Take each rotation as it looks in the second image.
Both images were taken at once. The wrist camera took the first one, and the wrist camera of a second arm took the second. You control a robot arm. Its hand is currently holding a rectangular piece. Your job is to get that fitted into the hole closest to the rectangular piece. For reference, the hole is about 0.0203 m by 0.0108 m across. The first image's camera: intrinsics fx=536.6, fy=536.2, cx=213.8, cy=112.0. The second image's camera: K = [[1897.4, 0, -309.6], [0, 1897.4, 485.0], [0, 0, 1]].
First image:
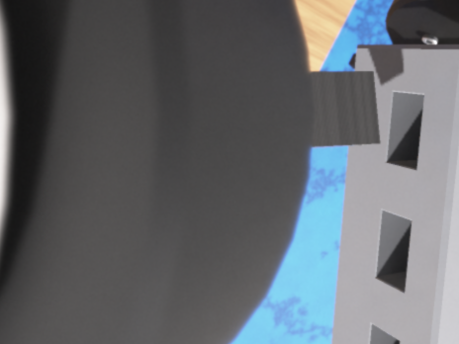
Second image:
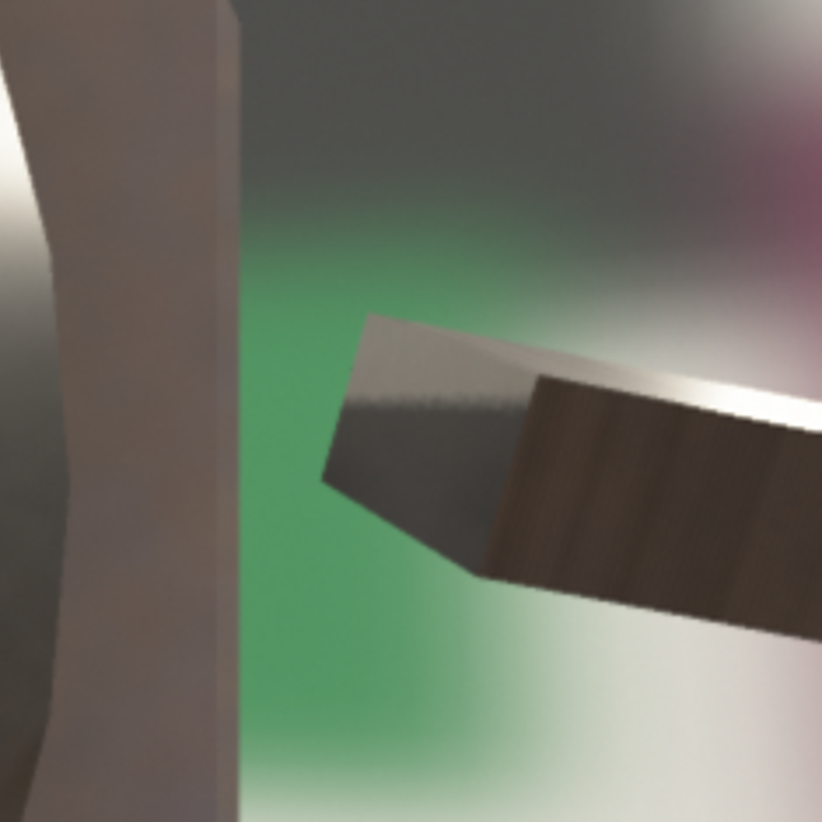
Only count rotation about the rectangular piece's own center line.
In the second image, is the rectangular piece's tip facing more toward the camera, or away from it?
toward

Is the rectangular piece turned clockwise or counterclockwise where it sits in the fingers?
clockwise

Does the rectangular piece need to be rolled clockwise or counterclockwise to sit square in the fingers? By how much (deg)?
counterclockwise, 6 deg
